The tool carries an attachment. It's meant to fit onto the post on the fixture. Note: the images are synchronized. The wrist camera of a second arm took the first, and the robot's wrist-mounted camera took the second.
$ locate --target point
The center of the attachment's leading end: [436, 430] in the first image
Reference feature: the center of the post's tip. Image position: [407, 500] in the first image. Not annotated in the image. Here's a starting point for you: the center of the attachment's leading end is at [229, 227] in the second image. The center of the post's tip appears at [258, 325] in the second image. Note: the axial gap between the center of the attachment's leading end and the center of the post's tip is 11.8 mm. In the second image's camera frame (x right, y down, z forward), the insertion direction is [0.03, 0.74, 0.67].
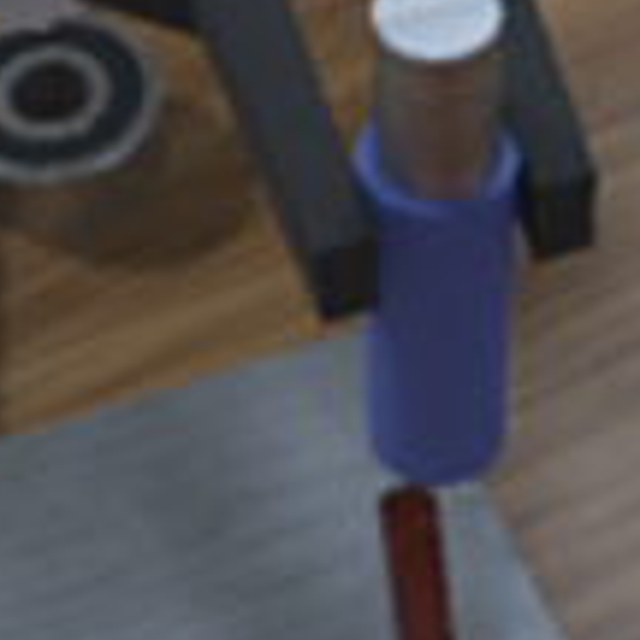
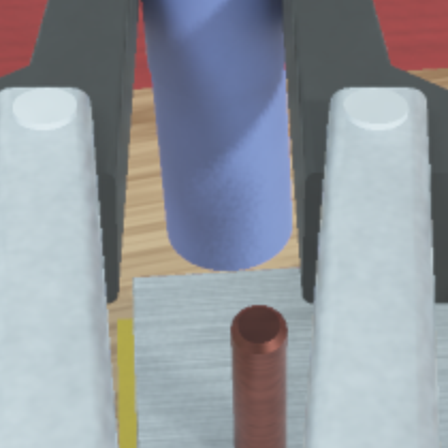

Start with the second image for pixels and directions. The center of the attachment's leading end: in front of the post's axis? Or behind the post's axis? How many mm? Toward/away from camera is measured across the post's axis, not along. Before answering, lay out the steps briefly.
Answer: The second image: leading end at [229, 227], post at [258, 325]
The first image: leading end at [436, 430], post at [407, 500]
Let g be the gap along the axis, d the offset away from the second image's camera, and s the offset to the right in the second image
s ≈ -2.7 mm
In the second image it looks 9.5 mm out along the axis: 0.55 g + 0.84 d + 0.01 s = 9.5
In the first image it looks 5.8 mm out along the axis: 0.68 g - 0.72 d - 0.14 s = 5.8
Solving: g = 11.8 mm, d = 3.6 mm
So: 3.6 mm behind
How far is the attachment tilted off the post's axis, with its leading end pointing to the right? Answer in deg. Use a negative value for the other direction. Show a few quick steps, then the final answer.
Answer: Leading end at [229, 227]
20 mm back along its center line: [218, 72]
If it were straight, that would be at [225, 97]
The difference has a component of 7.4 px to the left
At about 10.68 px/mm, that's 7.4 / 10.68 = 0.7 mm
Its tail end leans asin(0.7 / 20) = 2° that way, so its leading end points to the right
So: +2
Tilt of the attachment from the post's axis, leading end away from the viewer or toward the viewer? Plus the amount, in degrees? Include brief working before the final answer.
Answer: Leading end at [229, 227]
20 mm back along its center line: [218, 72]
If it were straight, that would be at [225, 97]
The difference has a component of 27.7 px away from the viewer
At about 8.2 px/mm, that's 27.7 / 8.2 = 3.4 mm
Its tail end leans asin(3.4 / 20) = 10° that way, so its leading end points toward the viewer
So: 10° toward
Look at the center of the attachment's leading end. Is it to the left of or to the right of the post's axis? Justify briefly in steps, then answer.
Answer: Leading end at [229, 227], post at [258, 325]
Gap along the axis ≈ 11.8 mm
Pushed straight on, it lands at [231, 295]
Its miss has a component of 26.4 px to the left
Scale that way ≈ 9.62 px/mm
Offset = 26.4 / 9.62 = 2.7 mm
So: left
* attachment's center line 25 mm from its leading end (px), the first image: [436, 255]
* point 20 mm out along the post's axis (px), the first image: [387, 346]
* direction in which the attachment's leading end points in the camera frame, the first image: [0.01, 0.74, 0.67]
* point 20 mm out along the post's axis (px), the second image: [257, 207]
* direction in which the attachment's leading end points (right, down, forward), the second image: [0.06, 0.84, 0.53]
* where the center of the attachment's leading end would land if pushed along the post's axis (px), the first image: [446, 520]
